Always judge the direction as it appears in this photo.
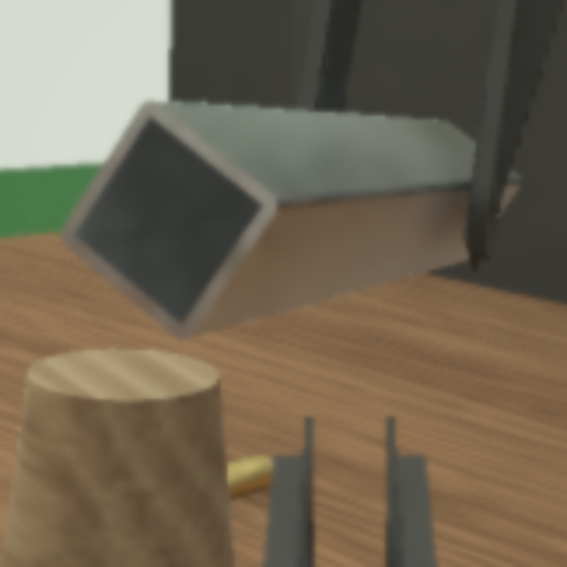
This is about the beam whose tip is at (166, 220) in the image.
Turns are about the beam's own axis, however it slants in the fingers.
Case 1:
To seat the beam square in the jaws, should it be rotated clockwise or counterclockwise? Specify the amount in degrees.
counterclockwise, 31°
